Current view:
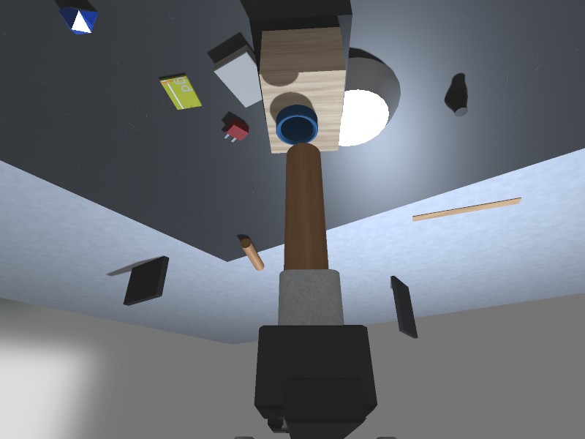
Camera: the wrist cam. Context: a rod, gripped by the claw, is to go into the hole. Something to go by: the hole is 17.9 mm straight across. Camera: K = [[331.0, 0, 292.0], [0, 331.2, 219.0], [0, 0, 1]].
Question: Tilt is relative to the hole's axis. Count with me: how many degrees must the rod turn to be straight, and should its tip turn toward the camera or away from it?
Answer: 7 degrees, toward the camera.
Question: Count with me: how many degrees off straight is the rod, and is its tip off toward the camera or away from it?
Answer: 7 degrees, away from the camera.
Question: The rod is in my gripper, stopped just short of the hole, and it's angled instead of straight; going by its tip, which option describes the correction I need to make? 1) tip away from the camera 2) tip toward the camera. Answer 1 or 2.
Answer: 2
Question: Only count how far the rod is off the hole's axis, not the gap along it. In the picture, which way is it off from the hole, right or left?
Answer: right
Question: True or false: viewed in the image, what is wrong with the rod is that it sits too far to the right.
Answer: True
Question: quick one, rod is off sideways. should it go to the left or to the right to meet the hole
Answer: to the left
